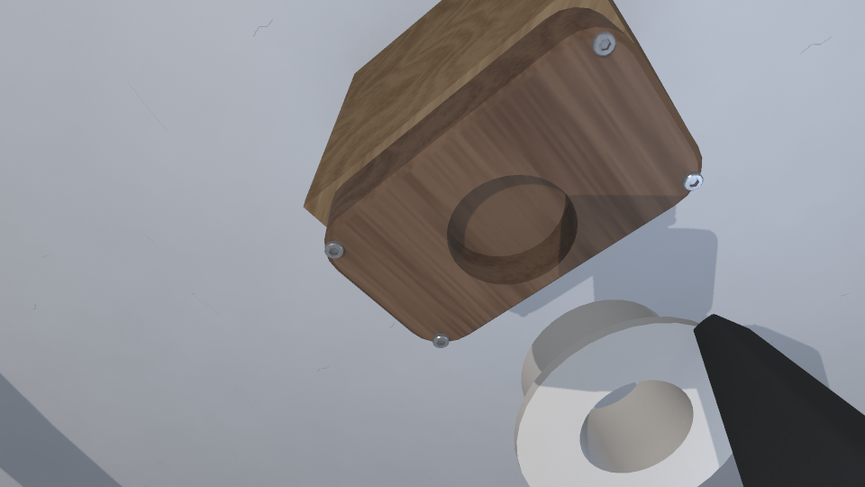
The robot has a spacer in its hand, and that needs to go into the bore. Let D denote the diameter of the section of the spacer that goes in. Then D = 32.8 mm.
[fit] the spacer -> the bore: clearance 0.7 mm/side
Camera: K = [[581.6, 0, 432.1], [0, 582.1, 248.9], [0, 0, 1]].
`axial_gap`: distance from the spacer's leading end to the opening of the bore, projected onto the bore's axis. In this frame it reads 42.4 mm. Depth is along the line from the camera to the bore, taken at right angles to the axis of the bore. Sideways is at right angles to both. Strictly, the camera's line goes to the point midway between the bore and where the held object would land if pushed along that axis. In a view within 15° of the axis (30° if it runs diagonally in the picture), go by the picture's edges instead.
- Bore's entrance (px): (512, 233)
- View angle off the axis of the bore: 35°
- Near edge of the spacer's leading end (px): (577, 307)
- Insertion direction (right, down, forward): [-0.05, -0.57, 0.82]
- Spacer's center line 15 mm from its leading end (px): (629, 417)
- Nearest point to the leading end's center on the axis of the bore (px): (545, 350)
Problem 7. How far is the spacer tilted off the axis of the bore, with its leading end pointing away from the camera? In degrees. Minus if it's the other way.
8
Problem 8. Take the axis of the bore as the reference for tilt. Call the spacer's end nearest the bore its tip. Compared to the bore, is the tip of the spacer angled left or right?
Left.
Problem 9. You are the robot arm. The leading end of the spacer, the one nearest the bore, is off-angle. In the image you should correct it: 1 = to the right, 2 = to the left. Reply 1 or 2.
1
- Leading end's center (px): (598, 368)
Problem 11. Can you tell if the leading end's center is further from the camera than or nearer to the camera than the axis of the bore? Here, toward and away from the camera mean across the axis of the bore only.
Further
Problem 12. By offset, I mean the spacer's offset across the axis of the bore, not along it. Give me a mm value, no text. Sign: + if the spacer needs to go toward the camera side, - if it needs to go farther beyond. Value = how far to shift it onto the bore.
10
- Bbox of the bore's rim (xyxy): [446, 175, 577, 284]
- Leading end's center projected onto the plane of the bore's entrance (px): (553, 250)
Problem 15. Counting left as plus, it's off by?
-9 mm
